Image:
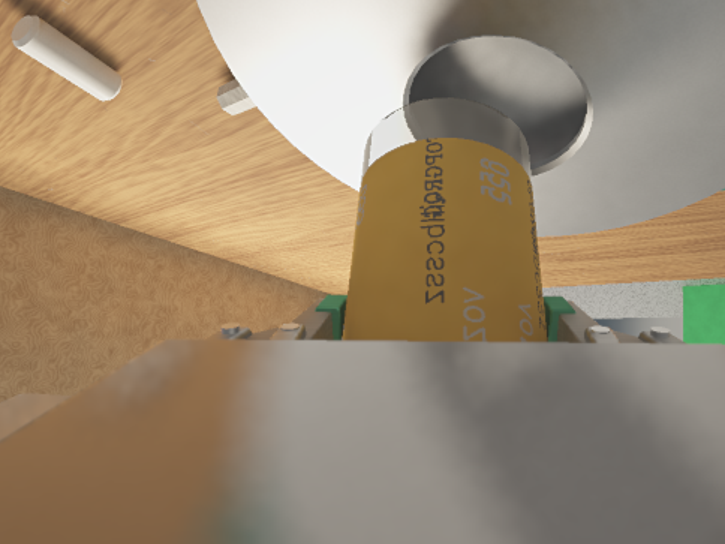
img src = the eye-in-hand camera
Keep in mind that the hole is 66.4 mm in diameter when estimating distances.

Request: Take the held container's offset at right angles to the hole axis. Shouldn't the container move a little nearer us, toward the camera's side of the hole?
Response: Yes
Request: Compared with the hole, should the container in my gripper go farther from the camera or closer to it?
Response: It should go closer to the camera.
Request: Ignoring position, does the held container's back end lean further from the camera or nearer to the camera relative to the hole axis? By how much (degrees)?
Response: Nearer, 4°
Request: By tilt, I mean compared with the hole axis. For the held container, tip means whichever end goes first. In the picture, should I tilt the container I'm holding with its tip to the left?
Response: No
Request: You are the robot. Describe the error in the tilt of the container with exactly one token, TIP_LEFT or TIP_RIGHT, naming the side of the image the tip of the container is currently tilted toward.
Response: TIP_LEFT
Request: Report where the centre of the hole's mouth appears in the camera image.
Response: [494, 119]
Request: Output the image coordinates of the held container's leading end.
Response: [446, 160]
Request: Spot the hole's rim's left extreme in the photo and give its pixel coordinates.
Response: [407, 104]
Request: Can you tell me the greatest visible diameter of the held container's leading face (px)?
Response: 153 px
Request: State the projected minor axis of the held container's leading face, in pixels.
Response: 108 px
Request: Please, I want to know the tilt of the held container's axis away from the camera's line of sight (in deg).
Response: 47°
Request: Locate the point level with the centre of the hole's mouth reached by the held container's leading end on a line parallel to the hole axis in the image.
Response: [451, 135]
